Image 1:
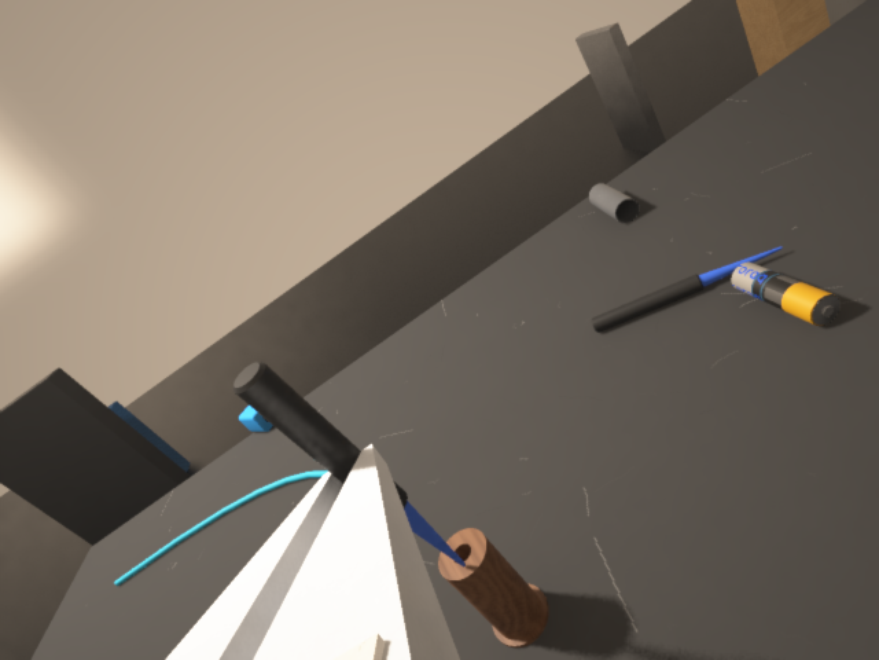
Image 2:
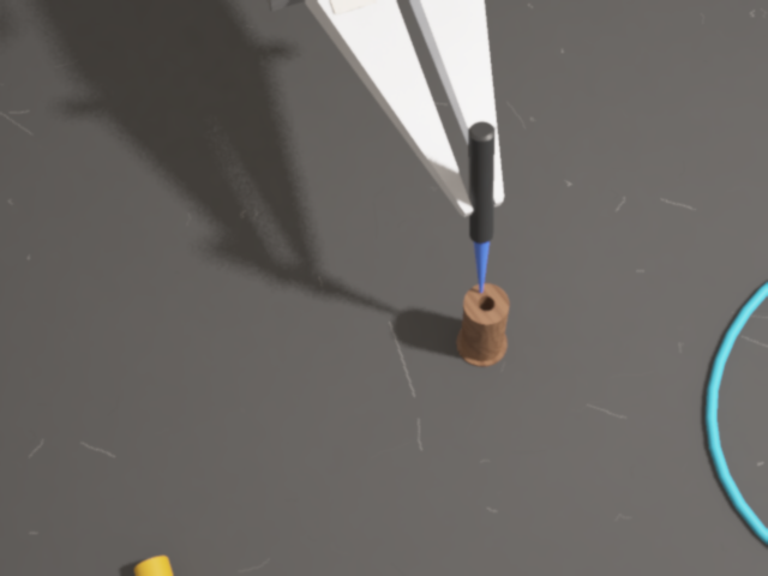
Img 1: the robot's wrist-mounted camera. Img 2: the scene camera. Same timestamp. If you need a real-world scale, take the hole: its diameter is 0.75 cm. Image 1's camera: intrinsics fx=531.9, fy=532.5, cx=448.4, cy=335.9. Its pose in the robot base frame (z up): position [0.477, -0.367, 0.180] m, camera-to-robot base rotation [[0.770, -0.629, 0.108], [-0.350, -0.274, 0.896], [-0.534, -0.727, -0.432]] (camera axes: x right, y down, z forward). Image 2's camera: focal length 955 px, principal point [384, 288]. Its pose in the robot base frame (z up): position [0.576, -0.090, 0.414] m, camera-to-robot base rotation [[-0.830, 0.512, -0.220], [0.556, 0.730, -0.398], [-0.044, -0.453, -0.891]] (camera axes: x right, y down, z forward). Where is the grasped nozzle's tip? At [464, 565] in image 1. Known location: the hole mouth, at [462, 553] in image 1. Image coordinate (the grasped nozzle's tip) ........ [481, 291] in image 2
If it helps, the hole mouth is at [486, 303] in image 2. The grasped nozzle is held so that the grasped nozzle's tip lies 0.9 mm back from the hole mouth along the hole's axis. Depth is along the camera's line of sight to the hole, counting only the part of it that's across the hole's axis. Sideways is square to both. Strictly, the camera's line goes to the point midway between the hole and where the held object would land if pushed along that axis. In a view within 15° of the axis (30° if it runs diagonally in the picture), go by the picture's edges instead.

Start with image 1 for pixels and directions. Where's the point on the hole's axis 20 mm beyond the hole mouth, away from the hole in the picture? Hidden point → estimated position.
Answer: [430, 519]

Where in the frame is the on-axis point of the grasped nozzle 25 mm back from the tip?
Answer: [423, 530]

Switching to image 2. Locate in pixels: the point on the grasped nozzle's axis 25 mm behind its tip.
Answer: [481, 258]

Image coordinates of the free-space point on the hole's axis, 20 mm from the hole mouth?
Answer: [488, 282]

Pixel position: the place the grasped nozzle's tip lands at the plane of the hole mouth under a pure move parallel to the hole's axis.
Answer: [480, 292]

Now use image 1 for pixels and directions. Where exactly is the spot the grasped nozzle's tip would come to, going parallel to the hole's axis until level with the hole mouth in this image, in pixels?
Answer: [465, 566]

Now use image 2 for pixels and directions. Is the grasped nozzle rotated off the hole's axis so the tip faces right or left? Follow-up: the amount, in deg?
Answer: right, 3°

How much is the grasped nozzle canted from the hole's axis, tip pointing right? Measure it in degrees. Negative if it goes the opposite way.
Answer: 3

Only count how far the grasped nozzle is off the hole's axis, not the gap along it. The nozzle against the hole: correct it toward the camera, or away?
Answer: toward the camera

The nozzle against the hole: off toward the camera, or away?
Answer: away

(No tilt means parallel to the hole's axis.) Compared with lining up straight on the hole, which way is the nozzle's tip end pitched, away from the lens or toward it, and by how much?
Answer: Toward the lens, 6°

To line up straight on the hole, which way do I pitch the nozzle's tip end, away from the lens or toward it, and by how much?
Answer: Away from the lens, 6°
